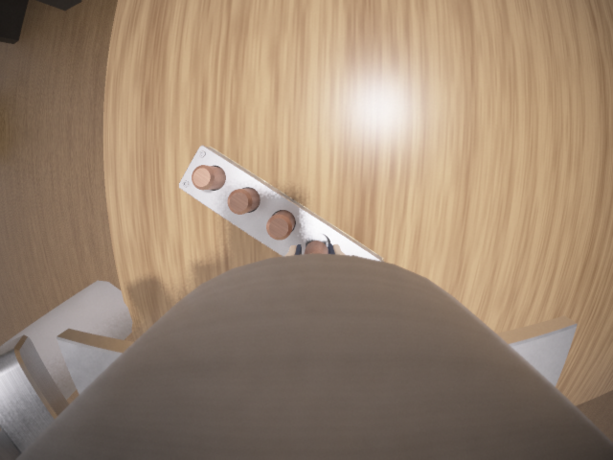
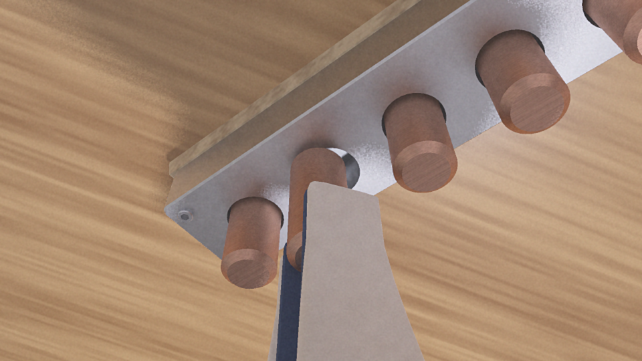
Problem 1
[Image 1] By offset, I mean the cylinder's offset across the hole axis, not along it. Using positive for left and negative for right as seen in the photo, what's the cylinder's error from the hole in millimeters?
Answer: +1 mm
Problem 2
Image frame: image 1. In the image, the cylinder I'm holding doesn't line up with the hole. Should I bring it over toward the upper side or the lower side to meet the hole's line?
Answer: upper
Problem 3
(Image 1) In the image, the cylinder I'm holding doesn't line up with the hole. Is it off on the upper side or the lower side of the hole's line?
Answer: lower
